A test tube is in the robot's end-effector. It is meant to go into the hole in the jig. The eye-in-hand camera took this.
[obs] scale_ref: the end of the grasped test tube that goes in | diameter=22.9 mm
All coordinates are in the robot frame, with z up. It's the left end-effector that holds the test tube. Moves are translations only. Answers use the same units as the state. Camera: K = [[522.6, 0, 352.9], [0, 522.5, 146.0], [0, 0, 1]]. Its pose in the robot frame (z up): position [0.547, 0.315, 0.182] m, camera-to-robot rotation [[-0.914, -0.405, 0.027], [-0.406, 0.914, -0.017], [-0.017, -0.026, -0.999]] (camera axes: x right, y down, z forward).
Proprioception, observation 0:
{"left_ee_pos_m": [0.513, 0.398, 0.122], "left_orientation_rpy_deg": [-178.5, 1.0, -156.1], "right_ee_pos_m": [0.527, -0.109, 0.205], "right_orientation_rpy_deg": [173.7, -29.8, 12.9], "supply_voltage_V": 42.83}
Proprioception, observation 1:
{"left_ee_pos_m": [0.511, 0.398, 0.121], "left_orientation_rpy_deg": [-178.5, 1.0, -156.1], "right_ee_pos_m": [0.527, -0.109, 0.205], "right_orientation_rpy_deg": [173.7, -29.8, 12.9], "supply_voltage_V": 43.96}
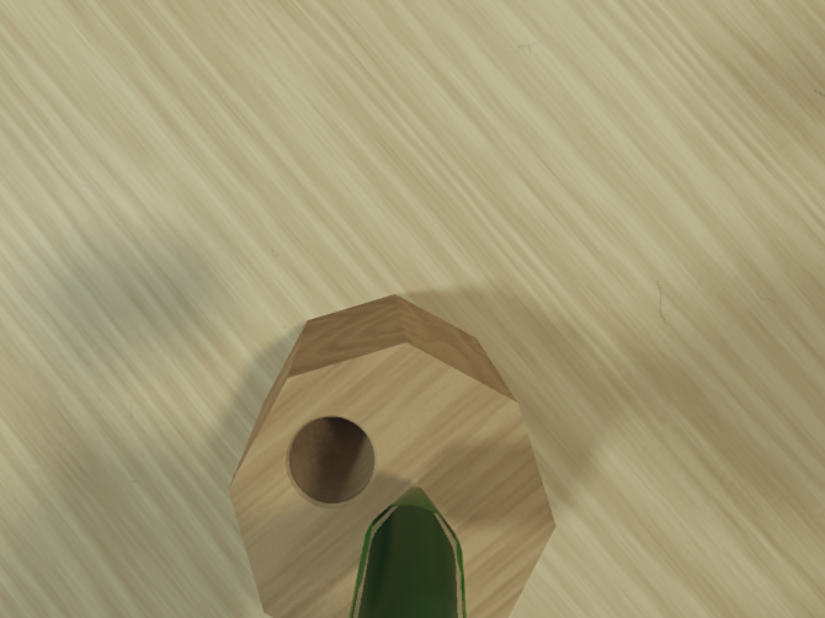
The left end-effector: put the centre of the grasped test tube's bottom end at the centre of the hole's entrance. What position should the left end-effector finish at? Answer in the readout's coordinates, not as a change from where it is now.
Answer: [0.535, 0.401, 0.116]

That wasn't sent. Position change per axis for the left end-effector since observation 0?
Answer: [-0.002, 0.000, -0.001]

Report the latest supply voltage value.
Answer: 43.96 V
